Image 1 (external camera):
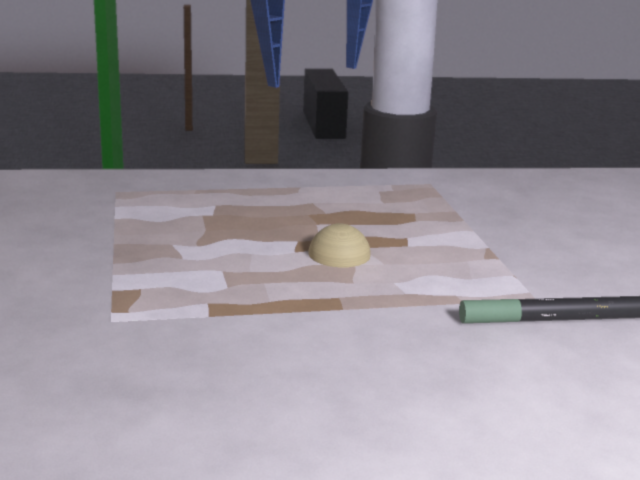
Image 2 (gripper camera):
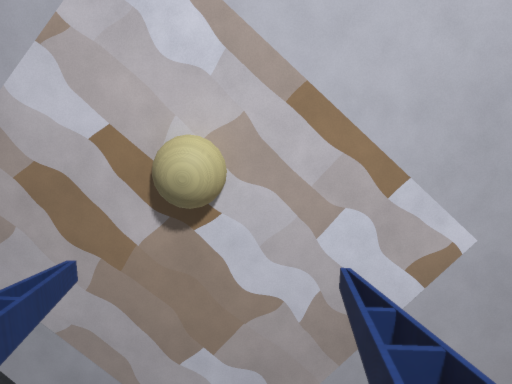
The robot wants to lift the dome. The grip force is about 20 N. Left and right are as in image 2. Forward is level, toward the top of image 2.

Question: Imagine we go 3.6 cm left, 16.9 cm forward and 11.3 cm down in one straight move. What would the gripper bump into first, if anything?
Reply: Nothing
